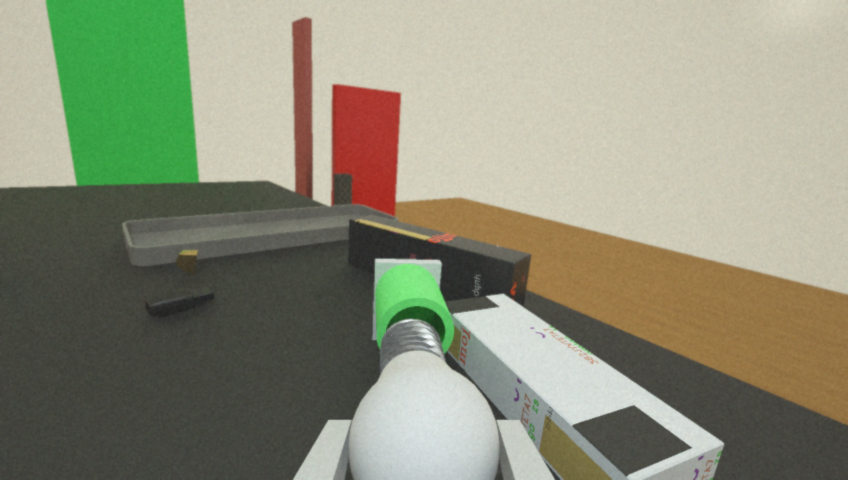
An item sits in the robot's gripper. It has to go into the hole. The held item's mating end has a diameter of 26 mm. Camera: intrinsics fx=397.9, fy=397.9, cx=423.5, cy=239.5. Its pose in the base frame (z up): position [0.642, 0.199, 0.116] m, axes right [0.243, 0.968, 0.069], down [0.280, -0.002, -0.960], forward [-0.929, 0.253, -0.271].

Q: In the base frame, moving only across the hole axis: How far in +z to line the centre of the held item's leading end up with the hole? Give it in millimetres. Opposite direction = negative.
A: 1.0
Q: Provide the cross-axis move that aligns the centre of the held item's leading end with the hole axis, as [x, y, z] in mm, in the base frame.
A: [0.4, 3.1, 1.0]
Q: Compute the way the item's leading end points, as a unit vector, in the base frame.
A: [-0.99, 0.14, 0.00]
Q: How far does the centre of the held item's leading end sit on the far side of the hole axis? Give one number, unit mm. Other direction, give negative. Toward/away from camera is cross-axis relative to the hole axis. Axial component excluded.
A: 0.2
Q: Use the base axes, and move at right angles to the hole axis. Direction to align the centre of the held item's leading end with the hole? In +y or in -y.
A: +y
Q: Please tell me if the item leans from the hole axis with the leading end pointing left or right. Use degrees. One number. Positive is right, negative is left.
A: 1
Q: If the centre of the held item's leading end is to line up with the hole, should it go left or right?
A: right
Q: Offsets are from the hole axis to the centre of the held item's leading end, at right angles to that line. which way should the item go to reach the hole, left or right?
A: right
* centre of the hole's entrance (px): (415, 333)
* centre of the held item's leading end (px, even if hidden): (410, 344)
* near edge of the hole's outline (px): (410, 306)
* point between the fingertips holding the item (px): (423, 426)
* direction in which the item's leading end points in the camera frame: [-0.11, -0.27, 0.96]
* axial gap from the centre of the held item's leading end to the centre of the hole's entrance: 7.7 mm
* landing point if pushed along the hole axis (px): (408, 335)
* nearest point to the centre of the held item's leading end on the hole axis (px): (417, 342)
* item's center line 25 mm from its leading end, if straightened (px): (416, 381)
